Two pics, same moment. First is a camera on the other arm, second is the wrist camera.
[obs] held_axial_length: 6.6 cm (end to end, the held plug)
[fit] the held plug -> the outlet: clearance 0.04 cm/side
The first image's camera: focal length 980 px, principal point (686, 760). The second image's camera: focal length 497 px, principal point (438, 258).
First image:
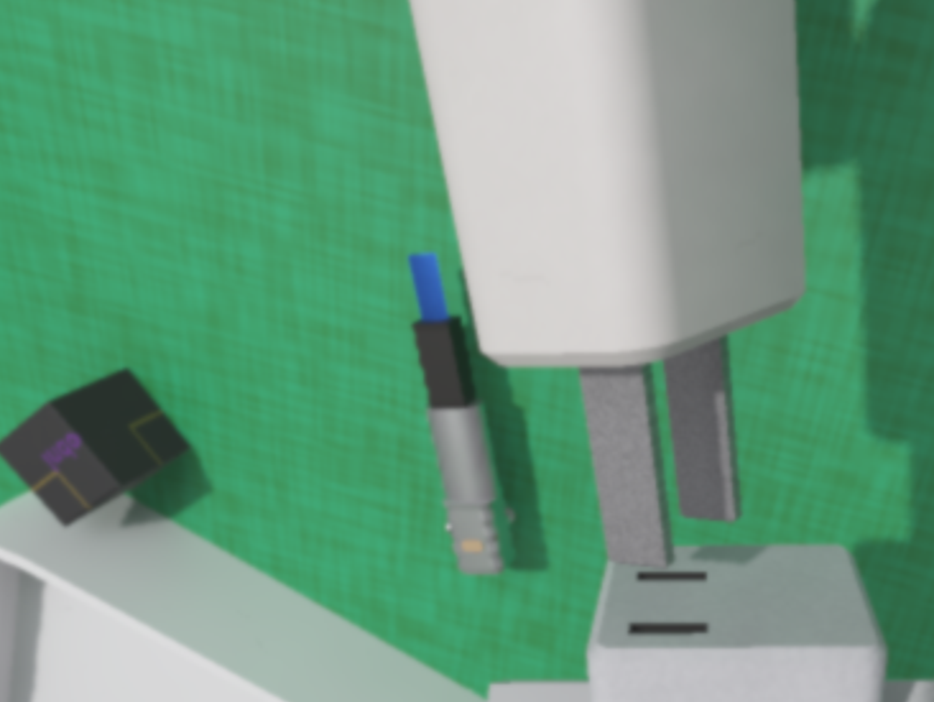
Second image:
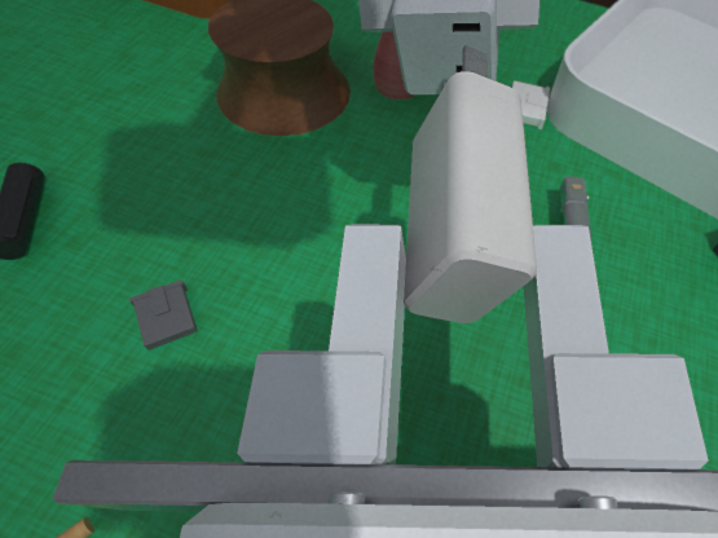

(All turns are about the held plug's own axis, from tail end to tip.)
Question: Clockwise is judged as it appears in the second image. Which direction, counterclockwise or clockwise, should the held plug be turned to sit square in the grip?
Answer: Counterclockwise
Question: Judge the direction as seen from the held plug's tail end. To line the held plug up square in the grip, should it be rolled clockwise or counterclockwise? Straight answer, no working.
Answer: Counterclockwise
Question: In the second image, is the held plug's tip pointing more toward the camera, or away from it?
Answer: Away
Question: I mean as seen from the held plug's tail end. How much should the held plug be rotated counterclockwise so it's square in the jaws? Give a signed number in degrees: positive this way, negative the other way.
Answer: 25
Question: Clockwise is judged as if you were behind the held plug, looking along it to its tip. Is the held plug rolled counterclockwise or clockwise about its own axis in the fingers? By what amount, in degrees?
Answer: Clockwise, 25 degrees
